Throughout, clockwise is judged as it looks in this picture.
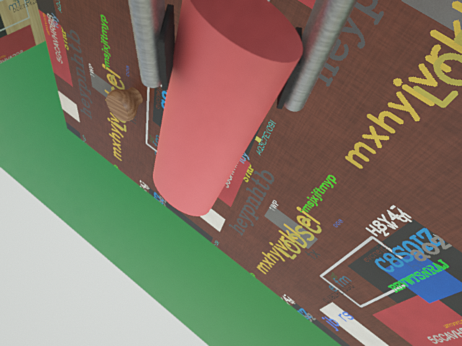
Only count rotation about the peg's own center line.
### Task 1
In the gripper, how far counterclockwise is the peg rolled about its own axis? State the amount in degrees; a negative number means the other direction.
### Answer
-31.2
